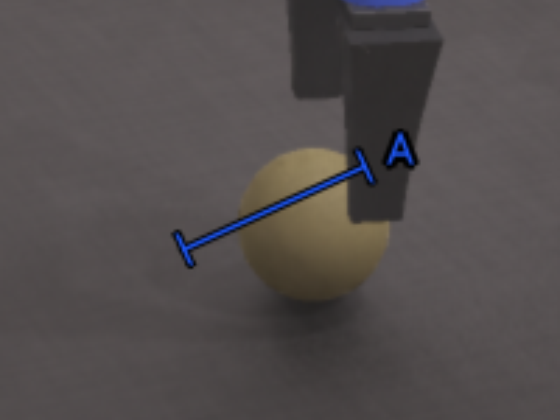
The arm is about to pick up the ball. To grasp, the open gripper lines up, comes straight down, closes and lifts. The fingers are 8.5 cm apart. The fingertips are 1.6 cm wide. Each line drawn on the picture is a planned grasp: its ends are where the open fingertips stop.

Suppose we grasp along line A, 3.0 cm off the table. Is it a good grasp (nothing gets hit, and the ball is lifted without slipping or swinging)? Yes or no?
Yes
